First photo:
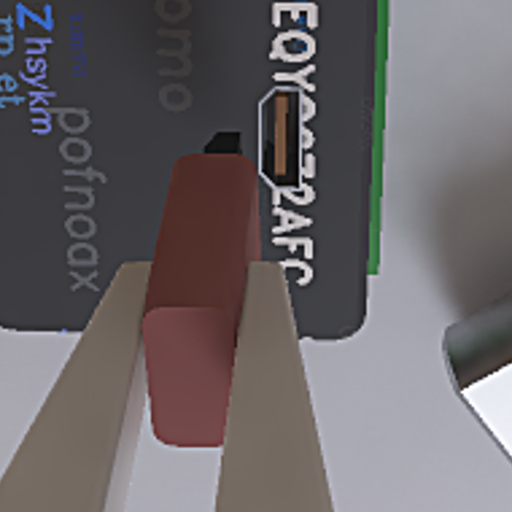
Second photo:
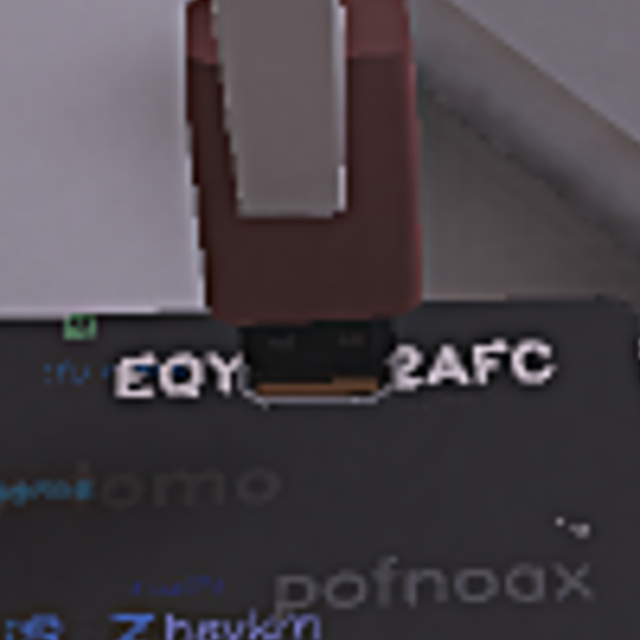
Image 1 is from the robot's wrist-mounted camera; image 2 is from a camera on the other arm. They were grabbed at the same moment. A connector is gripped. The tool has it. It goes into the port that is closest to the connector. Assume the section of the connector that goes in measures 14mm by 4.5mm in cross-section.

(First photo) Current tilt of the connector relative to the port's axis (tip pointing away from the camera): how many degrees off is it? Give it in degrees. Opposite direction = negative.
-1
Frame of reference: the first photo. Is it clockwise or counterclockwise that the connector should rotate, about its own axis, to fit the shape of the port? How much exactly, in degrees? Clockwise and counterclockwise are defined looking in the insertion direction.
2° clockwise
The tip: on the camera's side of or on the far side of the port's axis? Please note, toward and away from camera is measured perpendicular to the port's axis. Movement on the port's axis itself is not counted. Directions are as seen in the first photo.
Far side
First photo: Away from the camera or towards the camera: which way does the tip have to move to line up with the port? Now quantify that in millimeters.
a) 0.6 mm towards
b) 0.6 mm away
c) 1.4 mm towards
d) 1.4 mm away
c
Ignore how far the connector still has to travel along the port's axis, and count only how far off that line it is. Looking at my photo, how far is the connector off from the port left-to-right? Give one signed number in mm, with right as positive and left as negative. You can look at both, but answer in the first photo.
-6.0 mm
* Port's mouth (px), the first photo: (280, 139)
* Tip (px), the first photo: (225, 180)
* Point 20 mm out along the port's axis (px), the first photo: (270, 224)
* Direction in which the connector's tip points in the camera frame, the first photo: [0.00, -0.53, 0.85]
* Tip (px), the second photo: (318, 357)
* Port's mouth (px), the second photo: (319, 382)
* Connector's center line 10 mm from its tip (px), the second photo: (313, 277)
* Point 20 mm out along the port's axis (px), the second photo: (305, 225)
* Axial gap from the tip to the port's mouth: 9.4 mm
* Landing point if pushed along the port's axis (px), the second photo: (325, 428)
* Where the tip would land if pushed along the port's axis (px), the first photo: (231, 141)
